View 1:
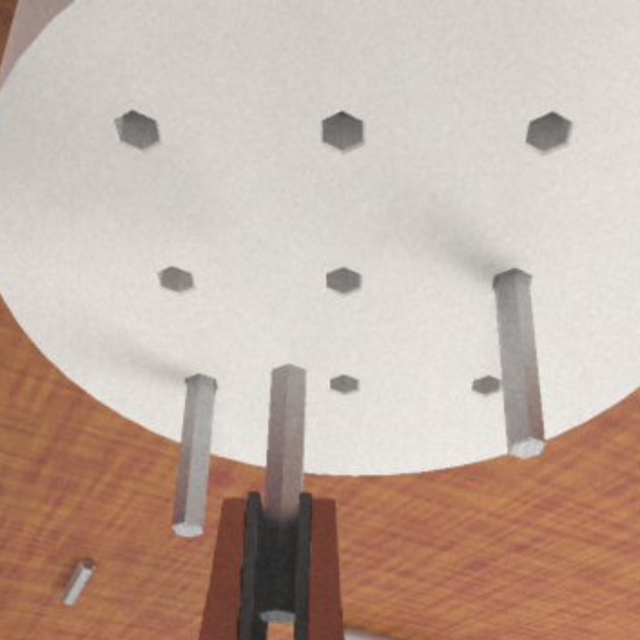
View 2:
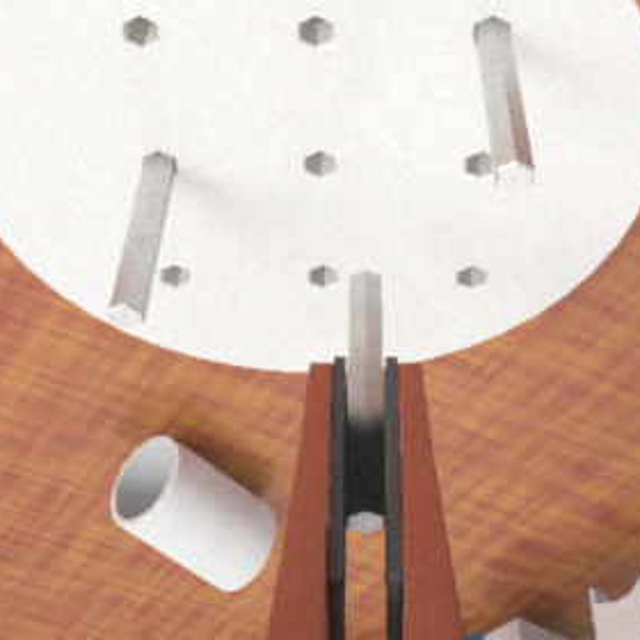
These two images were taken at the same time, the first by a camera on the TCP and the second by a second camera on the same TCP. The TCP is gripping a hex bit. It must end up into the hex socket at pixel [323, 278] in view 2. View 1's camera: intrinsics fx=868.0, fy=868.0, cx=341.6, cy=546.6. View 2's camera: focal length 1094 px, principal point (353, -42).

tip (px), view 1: (289, 373)
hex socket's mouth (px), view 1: (342, 133)
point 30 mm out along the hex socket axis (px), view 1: (337, 363)
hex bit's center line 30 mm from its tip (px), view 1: (278, 611)
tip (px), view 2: (365, 280)
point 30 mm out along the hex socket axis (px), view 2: (316, 470)
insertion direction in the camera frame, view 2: [0.01, -0.55, 0.83]
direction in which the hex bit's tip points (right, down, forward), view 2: [0.01, -0.55, 0.83]
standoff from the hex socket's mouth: 16.8 mm
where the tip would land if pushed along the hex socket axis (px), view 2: (365, 182)
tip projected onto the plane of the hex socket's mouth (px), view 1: (294, 264)
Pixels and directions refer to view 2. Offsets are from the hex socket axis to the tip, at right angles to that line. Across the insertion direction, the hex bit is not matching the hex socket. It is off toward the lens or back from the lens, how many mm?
Toward the lens, 19.6 mm.
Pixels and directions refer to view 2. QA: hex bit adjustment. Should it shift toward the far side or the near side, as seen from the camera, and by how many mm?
Far side, 19.6 mm
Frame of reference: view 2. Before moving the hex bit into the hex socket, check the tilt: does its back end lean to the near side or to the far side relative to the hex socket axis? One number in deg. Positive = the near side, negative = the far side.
0
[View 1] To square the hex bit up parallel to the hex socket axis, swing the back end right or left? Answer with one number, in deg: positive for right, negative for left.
0
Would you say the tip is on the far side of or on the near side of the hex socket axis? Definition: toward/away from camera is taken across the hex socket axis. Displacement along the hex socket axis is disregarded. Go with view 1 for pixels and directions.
far side
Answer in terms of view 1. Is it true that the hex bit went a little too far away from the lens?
Yes
